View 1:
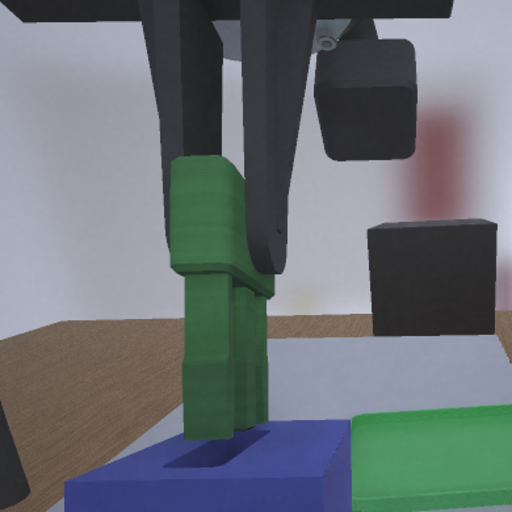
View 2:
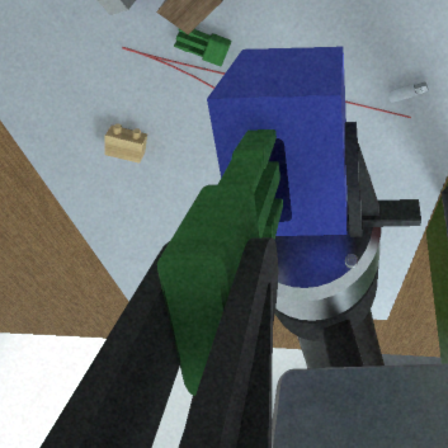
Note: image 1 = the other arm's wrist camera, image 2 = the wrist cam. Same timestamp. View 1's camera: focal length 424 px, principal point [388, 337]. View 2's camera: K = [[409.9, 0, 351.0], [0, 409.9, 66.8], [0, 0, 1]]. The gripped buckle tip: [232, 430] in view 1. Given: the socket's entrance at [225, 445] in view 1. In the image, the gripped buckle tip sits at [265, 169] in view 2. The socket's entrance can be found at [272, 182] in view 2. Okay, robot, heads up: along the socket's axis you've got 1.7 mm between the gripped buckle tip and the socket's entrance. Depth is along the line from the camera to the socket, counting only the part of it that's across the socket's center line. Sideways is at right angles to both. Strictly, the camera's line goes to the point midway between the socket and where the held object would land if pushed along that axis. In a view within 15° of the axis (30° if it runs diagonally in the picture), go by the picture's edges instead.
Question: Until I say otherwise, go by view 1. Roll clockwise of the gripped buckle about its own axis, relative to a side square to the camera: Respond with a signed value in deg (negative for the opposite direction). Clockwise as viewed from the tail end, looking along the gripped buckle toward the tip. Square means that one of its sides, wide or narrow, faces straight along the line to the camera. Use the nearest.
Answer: 20
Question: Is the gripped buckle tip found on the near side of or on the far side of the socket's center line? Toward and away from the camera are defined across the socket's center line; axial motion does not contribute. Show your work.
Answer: View 1: tip at [232, 430], socket at [225, 445]
View 2: tip at [265, 169], socket at [272, 182]
Let g be the gap along the axis, d the offset away from view 1's camera, and s the offset to the right in view 1
s ≈ 1.1 mm
In view 1 it looks 2.8 mm out along the axis: 0.98 g + 0.2 d = 2.8
In view 2 it looks -2.7 mm out along the axis: 0.63 g - 0.61 d - 0.48 s = -2.7
Solving: g = 1.8 mm, d = 5.4 mm
Final answer: far side
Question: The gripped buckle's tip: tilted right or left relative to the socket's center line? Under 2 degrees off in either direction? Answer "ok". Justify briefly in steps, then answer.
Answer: Tip at [232, 430]
30 mm back along its center line: [230, 273]
If it were straight, that would be at [231, 271]
The difference has a component of 0.1 px left
At about 5.57 px/mm, that's 0.1 / 5.57 = 0.0 mm
Its tail end leans asin(0.0 / 30) = 0° that way
Final answer: ok
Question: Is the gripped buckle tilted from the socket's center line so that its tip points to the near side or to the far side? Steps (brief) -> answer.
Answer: Tip at [232, 430]
30 mm back along its center line: [230, 273]
If it were straight, that would be at [231, 271]
The difference has a component of 1.7 px to the far side
At about 0.92 px/mm, that's 1.7 / 0.92 = 1.8 mm
Its tail end leans asin(1.8 / 30) = 3° that way, so its tip points to the near side
Final answer: near side
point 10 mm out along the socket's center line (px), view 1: [225, 388]
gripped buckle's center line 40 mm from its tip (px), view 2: [214, 300]
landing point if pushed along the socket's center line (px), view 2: [267, 165]
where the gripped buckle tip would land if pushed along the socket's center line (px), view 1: [232, 439]
